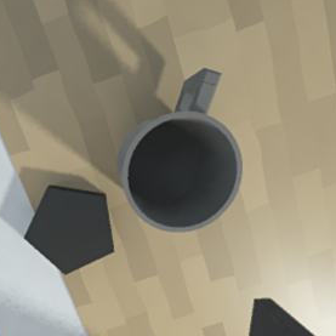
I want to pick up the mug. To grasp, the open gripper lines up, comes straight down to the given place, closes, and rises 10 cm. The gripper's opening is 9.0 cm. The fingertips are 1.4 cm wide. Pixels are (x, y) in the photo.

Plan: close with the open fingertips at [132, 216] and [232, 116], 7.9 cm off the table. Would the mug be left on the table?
No
